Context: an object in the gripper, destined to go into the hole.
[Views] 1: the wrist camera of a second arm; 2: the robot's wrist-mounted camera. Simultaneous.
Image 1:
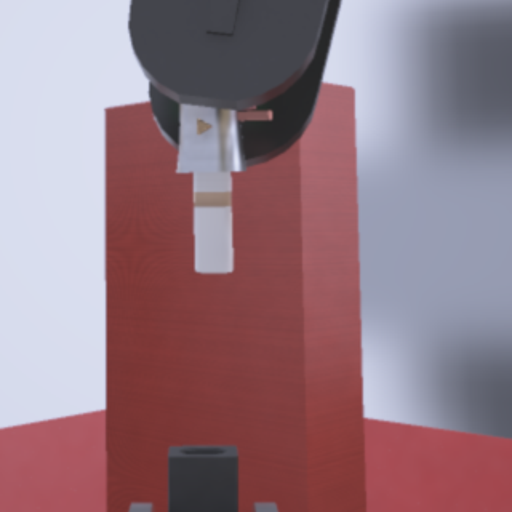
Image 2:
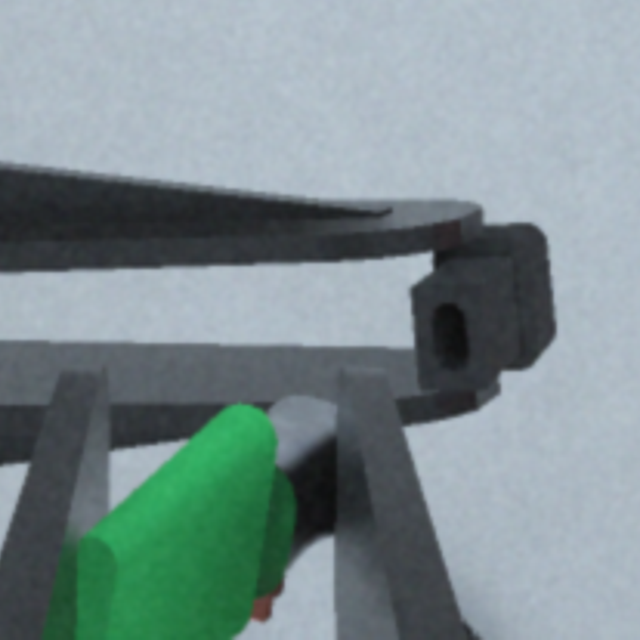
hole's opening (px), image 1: [203, 451]
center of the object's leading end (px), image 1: [214, 271]
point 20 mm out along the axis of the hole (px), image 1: [202, 283]
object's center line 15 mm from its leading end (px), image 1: [211, 148]
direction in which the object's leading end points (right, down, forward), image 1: [0.02, 1.00, -0.02]
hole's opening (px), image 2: [449, 337]
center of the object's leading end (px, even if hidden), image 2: [374, 421]
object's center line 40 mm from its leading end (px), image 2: [114, 603]
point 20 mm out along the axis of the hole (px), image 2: [386, 394]
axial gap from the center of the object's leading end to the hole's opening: 0.021 m
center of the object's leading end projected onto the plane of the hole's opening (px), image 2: [443, 356]
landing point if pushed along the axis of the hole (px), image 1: [215, 452]
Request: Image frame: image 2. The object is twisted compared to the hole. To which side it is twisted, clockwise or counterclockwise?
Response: Clockwise
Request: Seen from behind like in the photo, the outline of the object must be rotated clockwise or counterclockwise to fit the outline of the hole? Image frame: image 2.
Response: counterclockwise
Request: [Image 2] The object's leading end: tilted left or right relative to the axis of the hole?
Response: right
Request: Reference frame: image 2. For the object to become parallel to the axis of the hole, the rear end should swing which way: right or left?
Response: right
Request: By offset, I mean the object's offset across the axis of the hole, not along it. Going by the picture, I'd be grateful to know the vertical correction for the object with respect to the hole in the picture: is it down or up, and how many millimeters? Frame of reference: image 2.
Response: Up, 2 mm
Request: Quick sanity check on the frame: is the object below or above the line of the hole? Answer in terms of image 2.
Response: Below
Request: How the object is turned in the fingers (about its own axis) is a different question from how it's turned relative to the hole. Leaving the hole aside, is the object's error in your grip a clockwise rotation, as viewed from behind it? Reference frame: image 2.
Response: Yes
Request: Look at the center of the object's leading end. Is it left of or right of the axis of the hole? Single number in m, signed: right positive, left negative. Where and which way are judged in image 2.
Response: 0.000
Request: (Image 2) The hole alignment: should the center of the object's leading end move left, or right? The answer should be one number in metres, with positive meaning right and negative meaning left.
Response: 0.000
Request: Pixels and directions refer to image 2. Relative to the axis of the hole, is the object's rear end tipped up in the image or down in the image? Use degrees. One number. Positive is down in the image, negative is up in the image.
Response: -1
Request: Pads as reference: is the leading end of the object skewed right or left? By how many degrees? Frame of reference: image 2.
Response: right, 23°
